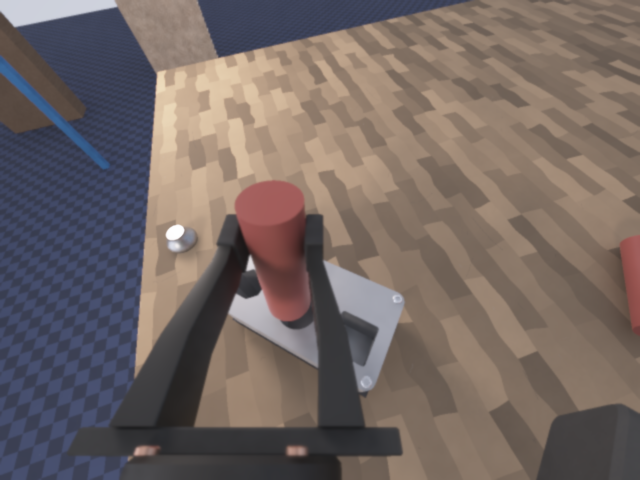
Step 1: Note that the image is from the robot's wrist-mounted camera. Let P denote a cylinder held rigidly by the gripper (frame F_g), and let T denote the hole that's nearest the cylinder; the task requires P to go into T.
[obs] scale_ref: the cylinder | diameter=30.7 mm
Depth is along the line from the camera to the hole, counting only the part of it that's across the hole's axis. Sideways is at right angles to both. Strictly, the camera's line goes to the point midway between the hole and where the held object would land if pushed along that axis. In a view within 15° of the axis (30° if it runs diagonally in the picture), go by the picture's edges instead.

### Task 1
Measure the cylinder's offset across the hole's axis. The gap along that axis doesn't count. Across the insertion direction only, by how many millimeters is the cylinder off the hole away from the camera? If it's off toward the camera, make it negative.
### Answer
+4 mm
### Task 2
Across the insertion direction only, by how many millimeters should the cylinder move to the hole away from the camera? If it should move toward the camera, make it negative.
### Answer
-4 mm
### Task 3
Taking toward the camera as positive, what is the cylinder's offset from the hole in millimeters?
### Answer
-4 mm
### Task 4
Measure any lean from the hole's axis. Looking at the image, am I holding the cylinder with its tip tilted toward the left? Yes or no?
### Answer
Yes
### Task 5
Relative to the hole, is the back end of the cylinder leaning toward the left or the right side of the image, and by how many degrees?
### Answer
Toward the right side, 8 degrees
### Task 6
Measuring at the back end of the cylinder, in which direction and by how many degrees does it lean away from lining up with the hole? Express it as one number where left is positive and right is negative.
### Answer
-8°
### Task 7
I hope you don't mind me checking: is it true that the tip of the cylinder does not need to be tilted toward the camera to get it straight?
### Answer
Yes
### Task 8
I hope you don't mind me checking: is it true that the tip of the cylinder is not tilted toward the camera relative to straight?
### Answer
No
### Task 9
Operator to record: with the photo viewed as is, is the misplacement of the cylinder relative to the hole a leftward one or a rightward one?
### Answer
Leftward
